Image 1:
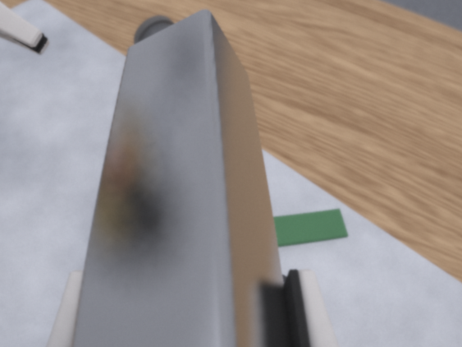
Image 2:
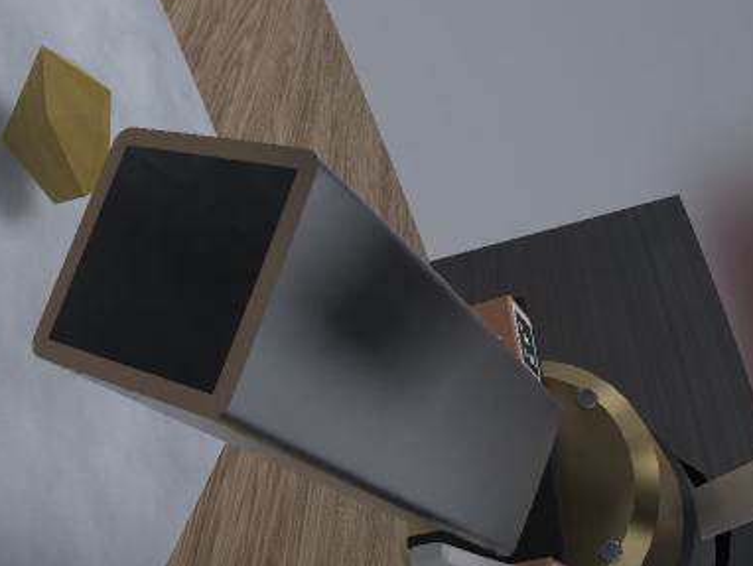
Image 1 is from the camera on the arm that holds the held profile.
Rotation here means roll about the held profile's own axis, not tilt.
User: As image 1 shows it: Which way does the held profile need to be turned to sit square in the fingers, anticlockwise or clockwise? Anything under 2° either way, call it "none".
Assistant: clockwise
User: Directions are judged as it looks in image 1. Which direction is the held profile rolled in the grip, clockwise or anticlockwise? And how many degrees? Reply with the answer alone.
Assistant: anticlockwise, 29°
